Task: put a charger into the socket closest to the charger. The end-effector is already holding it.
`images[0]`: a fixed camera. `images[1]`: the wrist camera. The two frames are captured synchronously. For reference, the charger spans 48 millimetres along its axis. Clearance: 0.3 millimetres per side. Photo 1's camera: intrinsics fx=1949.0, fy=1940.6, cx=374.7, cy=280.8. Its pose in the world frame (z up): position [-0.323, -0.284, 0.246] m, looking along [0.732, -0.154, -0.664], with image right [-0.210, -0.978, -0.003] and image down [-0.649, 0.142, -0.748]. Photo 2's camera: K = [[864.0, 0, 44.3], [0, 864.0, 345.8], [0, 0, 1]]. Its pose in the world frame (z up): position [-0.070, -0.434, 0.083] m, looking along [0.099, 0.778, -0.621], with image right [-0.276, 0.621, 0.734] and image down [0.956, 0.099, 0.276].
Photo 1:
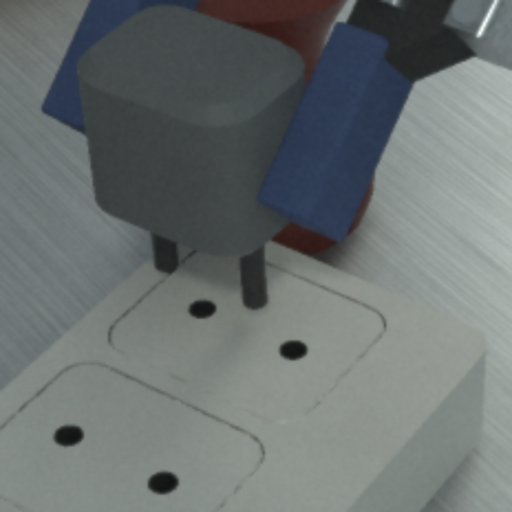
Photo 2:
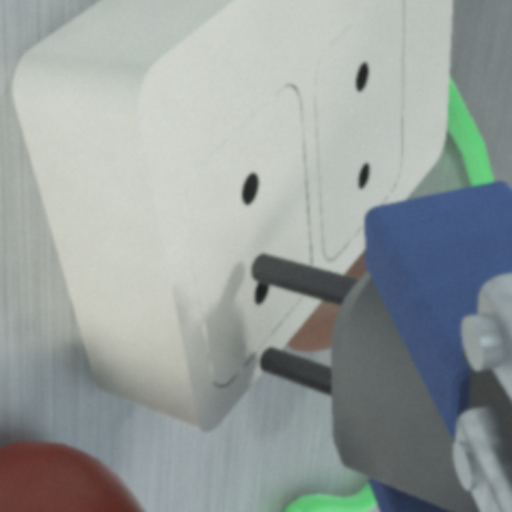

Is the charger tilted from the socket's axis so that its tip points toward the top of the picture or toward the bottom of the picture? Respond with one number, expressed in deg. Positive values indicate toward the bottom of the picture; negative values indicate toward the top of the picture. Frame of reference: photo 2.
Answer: -2
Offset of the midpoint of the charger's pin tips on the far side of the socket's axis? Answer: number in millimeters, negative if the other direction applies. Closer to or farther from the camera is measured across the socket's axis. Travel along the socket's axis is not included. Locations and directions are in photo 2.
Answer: 4.1
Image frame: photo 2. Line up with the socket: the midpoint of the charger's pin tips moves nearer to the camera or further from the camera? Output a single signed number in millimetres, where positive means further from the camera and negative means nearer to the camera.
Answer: -4.1
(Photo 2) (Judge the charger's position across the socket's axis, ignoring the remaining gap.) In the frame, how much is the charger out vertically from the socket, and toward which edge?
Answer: 10.6 mm, toward the bottom edge
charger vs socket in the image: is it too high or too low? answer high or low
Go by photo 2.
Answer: low
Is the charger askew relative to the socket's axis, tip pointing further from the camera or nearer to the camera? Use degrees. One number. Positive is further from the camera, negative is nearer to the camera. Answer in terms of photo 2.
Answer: 0
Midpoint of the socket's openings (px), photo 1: [247, 329]
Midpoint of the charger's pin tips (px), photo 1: [210, 284]
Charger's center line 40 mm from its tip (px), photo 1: [193, 93]
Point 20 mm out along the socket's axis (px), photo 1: [241, 240]
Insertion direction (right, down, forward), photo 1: [0.00, 0.75, 0.66]
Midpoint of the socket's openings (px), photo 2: [256, 242]
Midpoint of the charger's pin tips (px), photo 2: [260, 314]
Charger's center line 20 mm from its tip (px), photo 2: [383, 353]
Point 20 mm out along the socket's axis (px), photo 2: [383, 271]
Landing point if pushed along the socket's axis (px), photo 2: [249, 310]
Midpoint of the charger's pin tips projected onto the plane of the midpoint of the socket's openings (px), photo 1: [211, 293]
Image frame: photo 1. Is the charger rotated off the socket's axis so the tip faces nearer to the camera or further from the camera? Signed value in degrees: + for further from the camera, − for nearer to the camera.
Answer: -2
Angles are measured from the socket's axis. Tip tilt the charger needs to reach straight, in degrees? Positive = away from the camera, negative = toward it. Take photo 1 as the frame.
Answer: +2°
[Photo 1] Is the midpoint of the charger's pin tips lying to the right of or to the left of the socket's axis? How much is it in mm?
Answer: Left, 5.7 mm
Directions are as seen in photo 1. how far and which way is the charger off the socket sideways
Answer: 5.7 mm left
